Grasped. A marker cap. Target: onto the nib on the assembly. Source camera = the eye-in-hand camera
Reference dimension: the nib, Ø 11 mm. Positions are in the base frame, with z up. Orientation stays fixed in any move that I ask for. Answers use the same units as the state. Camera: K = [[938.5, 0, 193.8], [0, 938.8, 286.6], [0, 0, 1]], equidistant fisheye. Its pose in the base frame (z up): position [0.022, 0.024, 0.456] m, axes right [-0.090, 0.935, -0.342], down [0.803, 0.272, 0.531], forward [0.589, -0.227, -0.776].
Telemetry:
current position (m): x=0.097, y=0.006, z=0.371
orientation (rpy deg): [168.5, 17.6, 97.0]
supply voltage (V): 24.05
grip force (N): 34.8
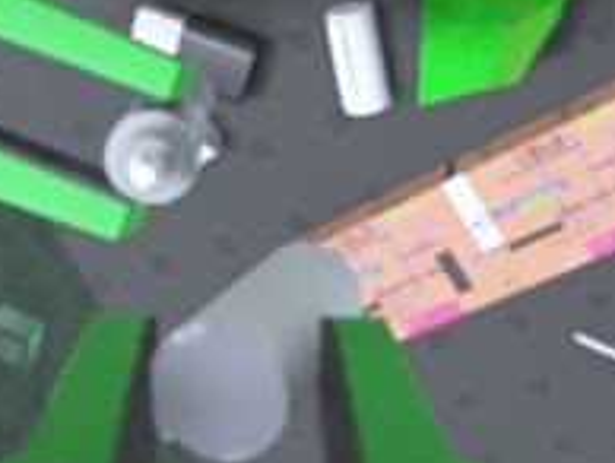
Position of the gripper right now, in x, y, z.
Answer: x=0.097, y=0.006, z=0.371
